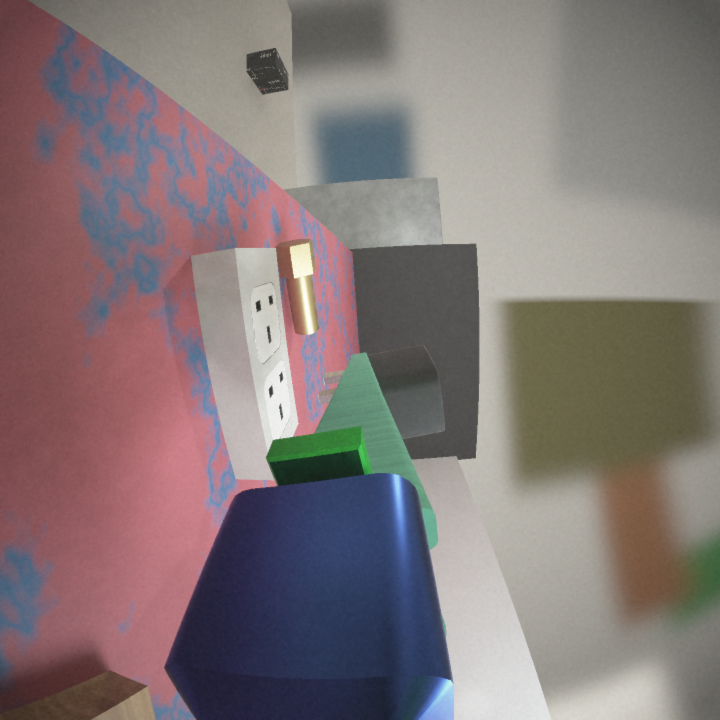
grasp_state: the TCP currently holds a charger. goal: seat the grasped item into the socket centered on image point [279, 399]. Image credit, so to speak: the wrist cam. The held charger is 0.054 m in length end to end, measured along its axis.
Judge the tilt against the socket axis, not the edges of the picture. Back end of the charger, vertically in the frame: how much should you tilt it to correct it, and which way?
7°, down

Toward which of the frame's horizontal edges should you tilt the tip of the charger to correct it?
Toward the top edge

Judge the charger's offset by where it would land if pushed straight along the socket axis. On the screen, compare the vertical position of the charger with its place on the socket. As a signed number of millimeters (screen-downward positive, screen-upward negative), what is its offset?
+3.9 mm

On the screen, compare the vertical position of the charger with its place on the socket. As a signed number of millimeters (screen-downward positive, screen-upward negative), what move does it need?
-3.9 mm

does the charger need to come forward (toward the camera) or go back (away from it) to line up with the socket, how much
back, 17.3 mm

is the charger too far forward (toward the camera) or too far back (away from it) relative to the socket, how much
too far forward, 17.3 mm
